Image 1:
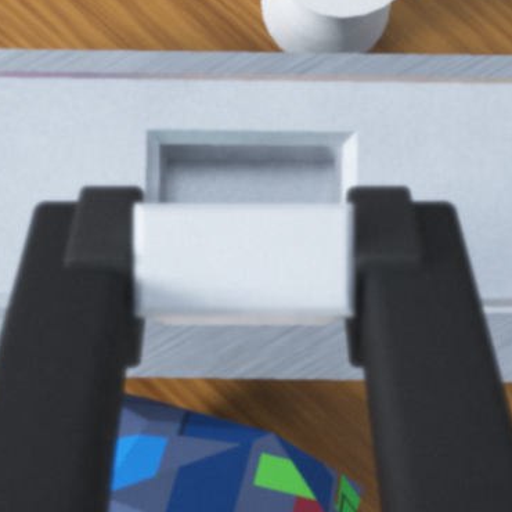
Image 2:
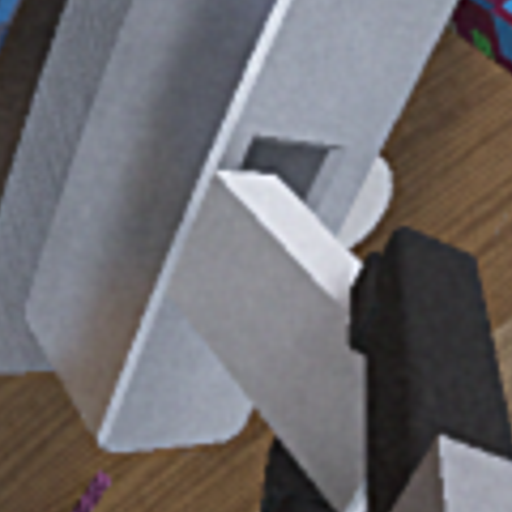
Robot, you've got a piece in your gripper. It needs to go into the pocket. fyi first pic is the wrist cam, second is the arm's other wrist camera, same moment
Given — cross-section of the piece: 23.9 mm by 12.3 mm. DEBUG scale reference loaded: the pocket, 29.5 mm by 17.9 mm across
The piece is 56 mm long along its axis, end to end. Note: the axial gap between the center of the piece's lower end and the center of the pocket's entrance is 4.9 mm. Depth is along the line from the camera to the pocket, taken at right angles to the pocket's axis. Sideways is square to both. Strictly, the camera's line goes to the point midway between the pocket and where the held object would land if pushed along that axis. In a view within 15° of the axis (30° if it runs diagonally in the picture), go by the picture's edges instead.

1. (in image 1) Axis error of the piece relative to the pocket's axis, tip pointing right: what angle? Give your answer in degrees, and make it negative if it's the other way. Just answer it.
0.5

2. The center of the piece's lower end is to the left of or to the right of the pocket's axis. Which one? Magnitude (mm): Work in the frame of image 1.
Left, 0.5 mm

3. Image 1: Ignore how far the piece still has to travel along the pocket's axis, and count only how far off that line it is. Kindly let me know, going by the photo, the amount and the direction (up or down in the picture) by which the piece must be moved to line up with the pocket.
Up, 13.9 mm

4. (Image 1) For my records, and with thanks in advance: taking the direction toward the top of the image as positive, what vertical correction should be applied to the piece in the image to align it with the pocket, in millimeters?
+13.9 mm

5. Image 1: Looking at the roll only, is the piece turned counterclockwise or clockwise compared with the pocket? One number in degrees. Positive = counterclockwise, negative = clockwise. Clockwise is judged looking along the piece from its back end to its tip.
0.7

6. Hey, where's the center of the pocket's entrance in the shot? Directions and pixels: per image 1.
[250, 198]

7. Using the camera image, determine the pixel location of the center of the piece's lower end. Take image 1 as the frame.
[247, 284]

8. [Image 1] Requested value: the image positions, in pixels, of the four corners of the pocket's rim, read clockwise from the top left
[158, 141], [343, 143], [343, 255], [156, 253]

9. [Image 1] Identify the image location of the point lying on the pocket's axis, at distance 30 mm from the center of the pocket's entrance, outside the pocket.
[251, 173]

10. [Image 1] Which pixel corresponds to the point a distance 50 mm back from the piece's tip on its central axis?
[244, 262]

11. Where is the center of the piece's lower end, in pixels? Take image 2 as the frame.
[216, 230]

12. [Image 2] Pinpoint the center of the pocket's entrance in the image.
[265, 220]

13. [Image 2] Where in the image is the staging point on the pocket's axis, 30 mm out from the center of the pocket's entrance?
[357, 322]

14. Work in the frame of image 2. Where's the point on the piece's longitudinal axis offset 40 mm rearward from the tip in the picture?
[348, 381]

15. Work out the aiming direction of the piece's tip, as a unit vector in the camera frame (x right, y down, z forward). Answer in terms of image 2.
[-0.56, -0.65, 0.51]

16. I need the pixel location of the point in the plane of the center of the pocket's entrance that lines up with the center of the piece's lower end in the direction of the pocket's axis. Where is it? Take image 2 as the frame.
[203, 215]

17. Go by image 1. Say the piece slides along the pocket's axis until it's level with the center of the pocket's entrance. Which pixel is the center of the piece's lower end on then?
[247, 286]
